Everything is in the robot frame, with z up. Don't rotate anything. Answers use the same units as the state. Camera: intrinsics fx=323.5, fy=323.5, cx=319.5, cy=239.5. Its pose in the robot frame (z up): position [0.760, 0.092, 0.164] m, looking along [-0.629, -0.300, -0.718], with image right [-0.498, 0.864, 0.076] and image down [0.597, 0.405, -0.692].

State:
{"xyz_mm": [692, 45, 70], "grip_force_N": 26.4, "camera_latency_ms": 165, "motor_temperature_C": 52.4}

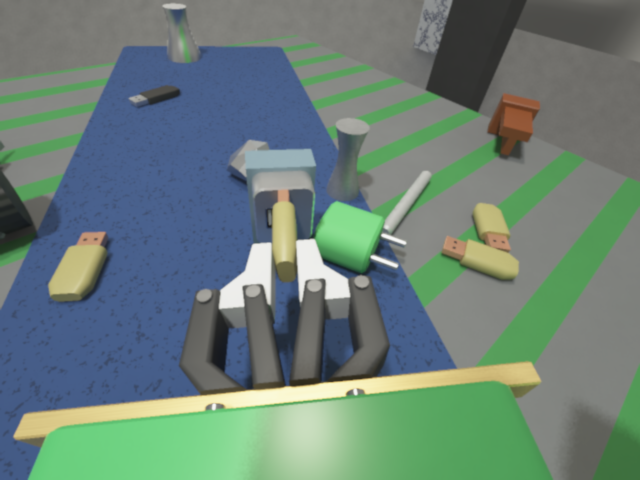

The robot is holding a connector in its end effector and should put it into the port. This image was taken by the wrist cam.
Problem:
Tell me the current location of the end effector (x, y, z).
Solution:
[692, 45, 70]
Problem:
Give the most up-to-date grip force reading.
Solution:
26.4 N
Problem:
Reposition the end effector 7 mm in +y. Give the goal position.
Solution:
[692, 52, 70]
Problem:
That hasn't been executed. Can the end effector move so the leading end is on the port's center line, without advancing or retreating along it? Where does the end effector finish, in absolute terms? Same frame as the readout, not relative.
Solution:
[696, 40, 59]
